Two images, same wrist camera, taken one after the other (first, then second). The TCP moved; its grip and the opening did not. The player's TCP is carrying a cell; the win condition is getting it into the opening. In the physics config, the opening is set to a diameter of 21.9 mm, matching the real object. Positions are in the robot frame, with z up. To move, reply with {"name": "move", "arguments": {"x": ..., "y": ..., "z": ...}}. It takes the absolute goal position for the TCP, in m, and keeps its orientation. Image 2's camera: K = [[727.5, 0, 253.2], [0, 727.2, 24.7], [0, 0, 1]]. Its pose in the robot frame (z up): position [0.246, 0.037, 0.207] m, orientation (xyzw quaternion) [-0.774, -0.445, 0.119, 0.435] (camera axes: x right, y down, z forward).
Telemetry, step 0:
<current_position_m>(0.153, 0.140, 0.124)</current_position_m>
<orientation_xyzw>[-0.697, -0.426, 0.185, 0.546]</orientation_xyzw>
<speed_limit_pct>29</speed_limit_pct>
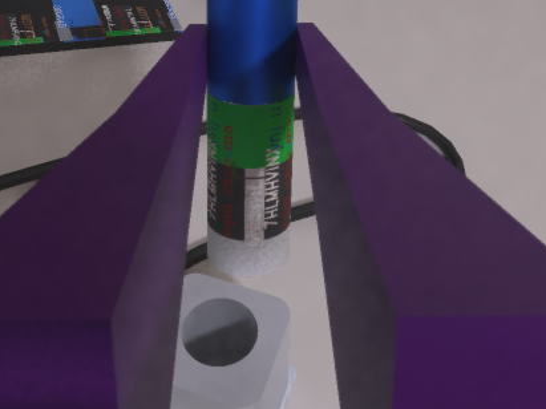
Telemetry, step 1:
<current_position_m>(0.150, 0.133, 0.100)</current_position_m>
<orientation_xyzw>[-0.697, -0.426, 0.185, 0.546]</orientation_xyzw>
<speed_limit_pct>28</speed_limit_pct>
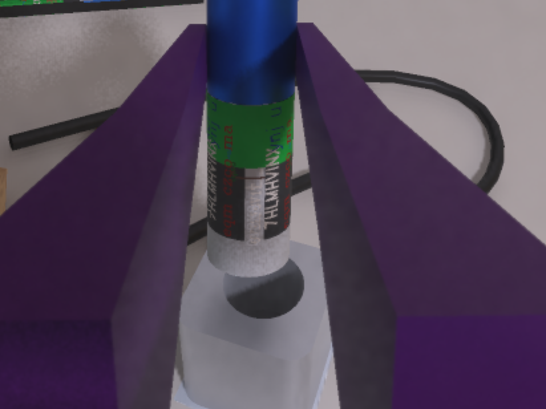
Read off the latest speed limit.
28%
